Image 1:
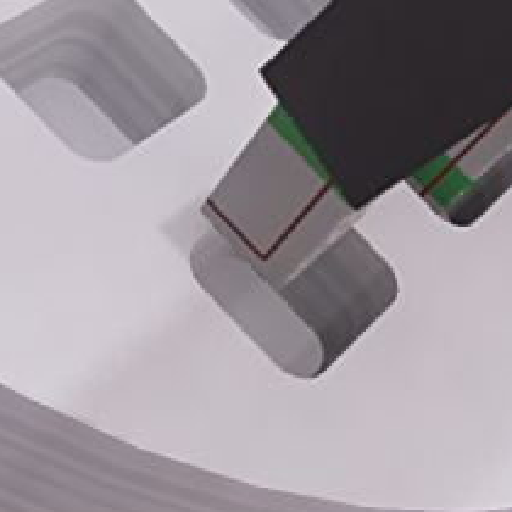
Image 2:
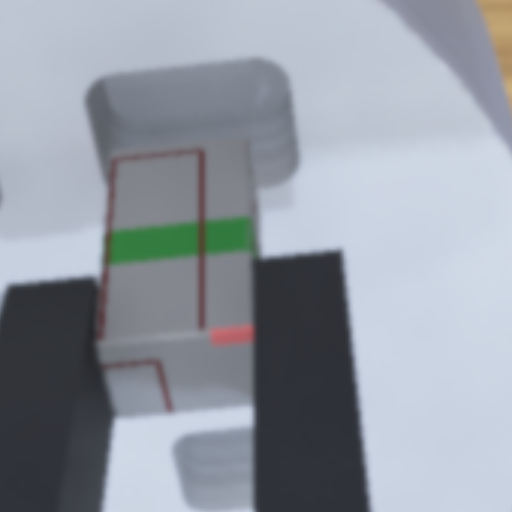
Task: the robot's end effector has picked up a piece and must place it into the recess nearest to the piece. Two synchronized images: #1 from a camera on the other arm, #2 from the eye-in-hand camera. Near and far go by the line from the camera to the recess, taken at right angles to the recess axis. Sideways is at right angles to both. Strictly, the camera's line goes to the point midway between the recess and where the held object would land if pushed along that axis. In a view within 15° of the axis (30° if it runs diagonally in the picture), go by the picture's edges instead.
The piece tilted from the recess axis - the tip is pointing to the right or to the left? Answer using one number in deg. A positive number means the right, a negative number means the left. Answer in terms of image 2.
0.7
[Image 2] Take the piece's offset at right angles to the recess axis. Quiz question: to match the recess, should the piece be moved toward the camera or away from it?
Toward it
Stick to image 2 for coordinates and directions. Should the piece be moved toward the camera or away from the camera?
toward the camera
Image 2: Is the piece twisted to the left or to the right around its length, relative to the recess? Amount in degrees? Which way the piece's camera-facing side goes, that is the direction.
0.0°
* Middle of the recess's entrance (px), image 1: (298, 273)
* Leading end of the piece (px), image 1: (276, 219)
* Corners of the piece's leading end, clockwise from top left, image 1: (201, 212), (278, 154), (347, 226), (274, 289)
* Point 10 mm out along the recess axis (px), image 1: (349, 218)
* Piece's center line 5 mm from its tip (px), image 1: (300, 190)
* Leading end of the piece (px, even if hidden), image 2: (186, 180)
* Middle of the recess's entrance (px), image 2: (194, 132)
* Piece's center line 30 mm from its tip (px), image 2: (183, 369)
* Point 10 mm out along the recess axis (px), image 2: (195, 188)
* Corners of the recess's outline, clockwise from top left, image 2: (77, 77), (286, 53), (303, 183), (109, 205)
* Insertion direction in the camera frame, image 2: [-0.06, -0.66, 0.75]
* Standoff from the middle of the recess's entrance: 1.4 mm
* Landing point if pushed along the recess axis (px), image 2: (186, 172)
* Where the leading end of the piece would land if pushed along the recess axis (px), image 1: (270, 227)
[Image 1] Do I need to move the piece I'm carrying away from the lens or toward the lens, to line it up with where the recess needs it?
I need to move it toward the lens.
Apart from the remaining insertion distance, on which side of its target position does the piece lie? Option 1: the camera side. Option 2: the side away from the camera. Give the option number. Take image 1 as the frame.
2
